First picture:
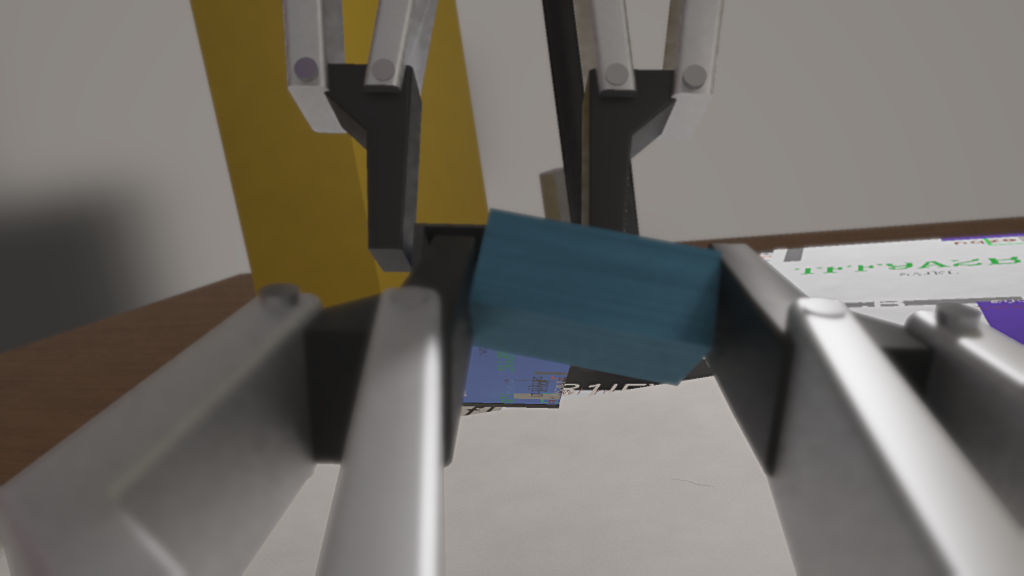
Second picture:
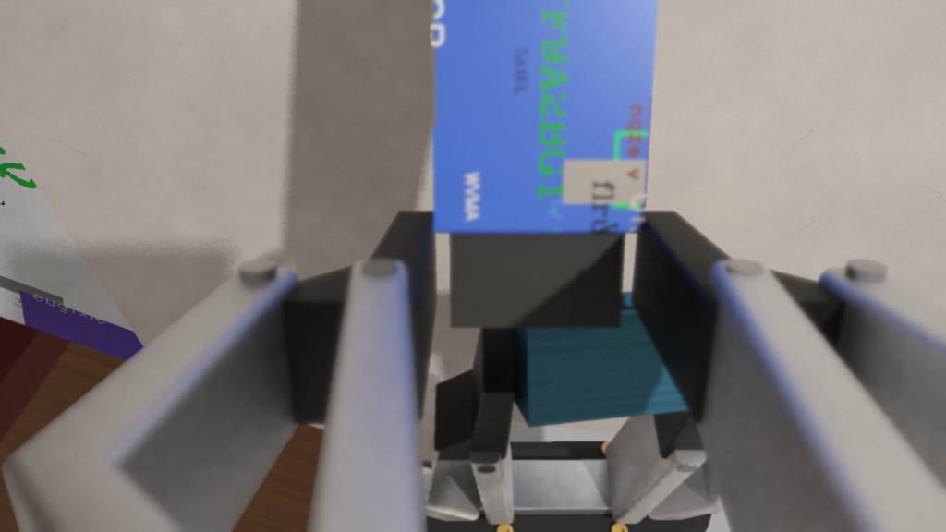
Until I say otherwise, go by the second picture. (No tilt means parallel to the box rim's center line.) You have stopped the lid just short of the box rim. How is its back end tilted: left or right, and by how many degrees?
Right, 2.2°
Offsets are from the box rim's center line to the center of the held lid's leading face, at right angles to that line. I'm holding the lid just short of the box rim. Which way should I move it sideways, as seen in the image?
Left.
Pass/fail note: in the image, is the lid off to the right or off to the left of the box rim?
Off to the right
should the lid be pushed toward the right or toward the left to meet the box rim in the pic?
toward the left
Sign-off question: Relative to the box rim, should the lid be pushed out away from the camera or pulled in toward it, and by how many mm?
In toward the camera, 16.4 mm
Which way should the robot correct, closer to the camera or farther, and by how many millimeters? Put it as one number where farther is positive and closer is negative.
-16.4 mm
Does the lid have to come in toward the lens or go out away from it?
in
